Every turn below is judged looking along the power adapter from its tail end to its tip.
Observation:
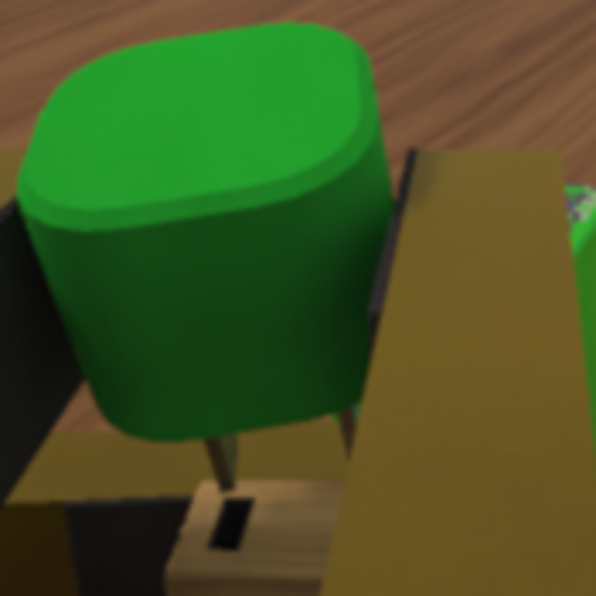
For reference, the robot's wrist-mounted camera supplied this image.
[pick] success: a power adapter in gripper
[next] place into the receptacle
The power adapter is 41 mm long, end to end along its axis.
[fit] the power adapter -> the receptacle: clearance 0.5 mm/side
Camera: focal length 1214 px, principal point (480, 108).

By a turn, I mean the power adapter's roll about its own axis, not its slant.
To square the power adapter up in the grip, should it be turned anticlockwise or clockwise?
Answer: Clockwise
